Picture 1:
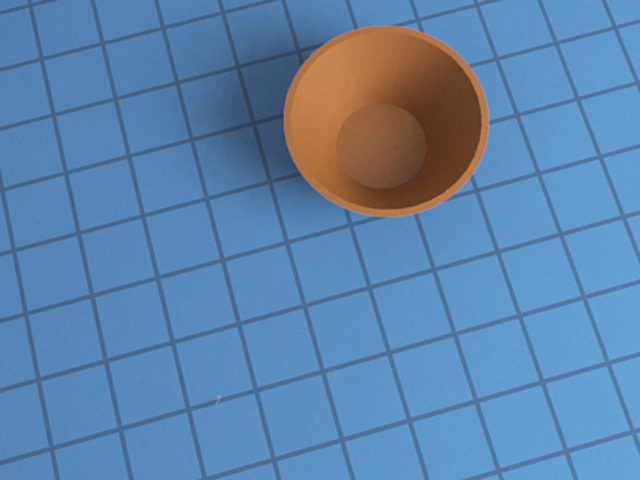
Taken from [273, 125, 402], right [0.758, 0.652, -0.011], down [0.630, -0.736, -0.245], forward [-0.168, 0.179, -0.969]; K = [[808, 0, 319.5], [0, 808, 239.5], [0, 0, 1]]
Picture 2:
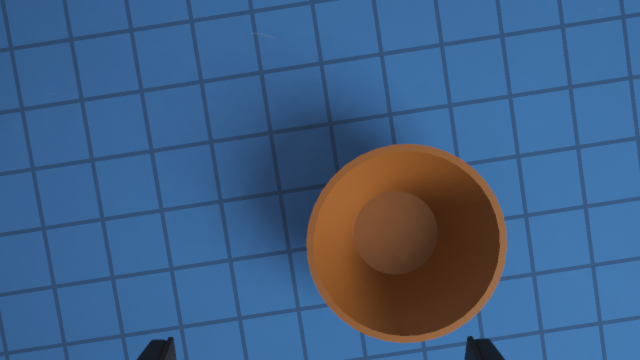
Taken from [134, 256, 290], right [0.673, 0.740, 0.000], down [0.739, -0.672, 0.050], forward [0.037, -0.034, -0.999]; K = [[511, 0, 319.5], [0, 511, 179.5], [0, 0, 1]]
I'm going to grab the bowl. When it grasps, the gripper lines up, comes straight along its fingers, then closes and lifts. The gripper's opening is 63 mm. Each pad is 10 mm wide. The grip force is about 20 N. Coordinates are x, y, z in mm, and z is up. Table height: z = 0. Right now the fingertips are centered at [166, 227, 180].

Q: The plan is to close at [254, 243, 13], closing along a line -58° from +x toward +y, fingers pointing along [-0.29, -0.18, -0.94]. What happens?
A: A finger hits the bowl on the way in.

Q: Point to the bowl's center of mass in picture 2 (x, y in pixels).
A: [399, 237]
